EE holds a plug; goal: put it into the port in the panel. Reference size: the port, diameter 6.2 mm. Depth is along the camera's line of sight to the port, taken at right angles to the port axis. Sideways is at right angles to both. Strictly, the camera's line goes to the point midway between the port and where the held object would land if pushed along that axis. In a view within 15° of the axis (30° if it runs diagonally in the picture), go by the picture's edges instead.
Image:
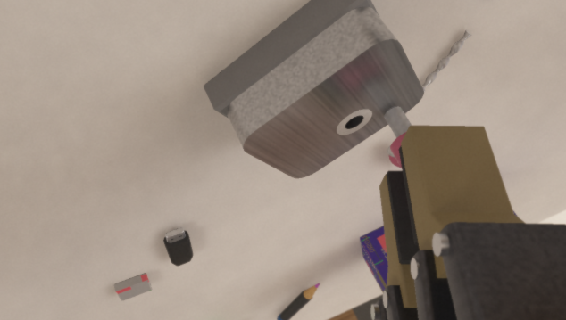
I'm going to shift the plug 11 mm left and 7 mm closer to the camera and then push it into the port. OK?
Not yet. Tilt the plug's back end 3° right, pivoting on its leading end. Then make that move, and push it straight in.
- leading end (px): [391, 110]
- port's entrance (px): [354, 122]
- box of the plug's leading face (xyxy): [385, 106, 397, 114]
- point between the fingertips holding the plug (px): [426, 160]
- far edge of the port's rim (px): [357, 125]
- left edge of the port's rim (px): [345, 128]
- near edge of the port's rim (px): [351, 118]
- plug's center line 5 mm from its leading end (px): [399, 123]
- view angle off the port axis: 64°
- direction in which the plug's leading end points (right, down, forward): [-0.32, -0.82, 0.48]
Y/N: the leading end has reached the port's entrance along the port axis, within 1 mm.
yes
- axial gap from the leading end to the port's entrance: 0 mm
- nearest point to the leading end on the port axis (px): [354, 123]
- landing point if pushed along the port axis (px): [390, 109]
